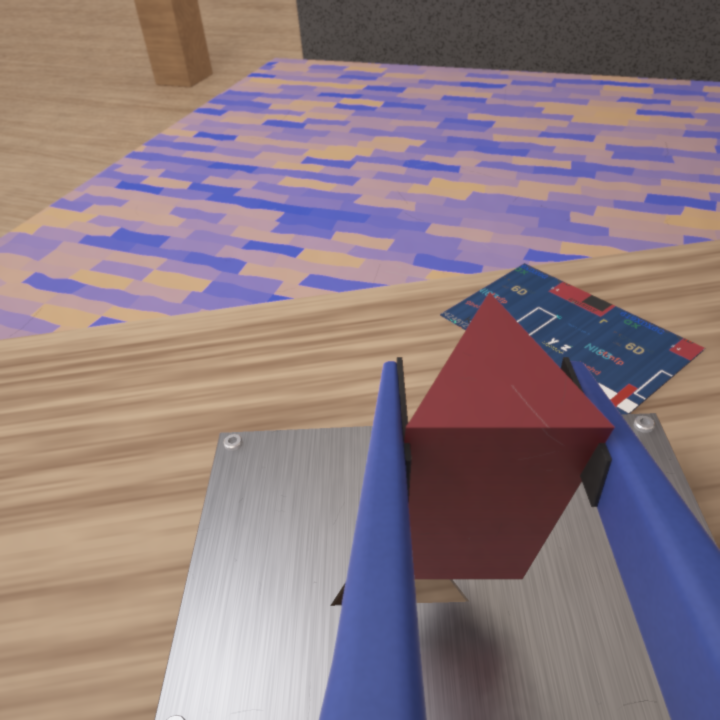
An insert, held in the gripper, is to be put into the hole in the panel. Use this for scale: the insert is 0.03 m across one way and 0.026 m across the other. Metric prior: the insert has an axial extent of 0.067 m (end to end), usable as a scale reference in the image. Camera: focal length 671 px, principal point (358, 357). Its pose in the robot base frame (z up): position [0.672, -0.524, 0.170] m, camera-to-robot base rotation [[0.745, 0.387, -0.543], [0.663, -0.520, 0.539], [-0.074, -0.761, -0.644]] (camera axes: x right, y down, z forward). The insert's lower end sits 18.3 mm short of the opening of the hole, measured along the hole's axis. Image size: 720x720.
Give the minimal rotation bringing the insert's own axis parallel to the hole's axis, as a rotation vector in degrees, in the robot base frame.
[-7, -12, 0]
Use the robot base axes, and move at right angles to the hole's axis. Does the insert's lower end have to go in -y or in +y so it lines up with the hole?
-y
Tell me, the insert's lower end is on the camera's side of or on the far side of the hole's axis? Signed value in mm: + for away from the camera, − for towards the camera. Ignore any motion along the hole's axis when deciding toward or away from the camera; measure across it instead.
-5
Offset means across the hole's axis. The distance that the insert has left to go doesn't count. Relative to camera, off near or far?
Near
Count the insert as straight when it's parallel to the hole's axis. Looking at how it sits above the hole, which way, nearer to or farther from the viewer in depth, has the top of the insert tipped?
Toward the viewer
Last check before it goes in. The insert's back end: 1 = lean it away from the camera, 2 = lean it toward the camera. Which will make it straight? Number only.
1
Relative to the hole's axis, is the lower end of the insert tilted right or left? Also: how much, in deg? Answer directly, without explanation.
5 deg left
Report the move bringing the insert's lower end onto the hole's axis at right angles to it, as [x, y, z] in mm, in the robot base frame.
[-13.4, -4.6, 0.0]
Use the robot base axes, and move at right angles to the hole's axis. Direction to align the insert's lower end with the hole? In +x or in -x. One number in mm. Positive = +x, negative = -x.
-13
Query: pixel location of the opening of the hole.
(397, 568)
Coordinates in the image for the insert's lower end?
(452, 542)
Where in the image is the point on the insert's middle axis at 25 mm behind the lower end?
(466, 496)
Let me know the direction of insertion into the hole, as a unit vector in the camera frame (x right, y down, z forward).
[0.07, 0.76, 0.64]
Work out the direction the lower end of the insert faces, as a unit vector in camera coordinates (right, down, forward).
[0.00, 0.59, 0.81]
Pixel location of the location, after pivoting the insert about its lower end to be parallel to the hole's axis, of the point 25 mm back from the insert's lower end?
(454, 472)
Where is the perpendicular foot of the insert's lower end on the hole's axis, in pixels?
(395, 525)
